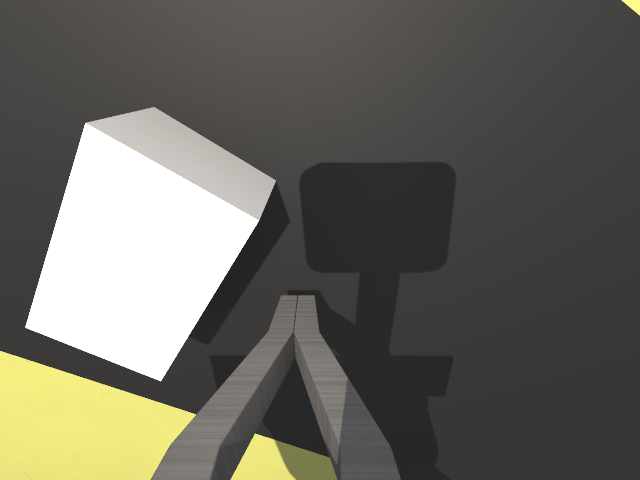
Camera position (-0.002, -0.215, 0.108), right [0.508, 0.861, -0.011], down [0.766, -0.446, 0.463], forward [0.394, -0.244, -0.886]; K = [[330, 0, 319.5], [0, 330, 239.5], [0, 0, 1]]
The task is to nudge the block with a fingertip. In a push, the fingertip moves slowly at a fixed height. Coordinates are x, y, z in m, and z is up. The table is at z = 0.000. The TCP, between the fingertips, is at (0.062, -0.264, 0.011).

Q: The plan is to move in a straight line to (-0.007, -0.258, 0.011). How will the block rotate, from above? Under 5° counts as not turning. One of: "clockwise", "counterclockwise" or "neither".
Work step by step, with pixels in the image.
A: The push goes from (298, 308) to (187, 137).
In the image, it goes mostly up.
The center of mass is at (157, 249). Projected to the push's height, it's at (165, 241).
The push's line passes right of the center of mass.
Pushing up, right of the center of mass, turns it counterclockwise.
Answer: counterclockwise
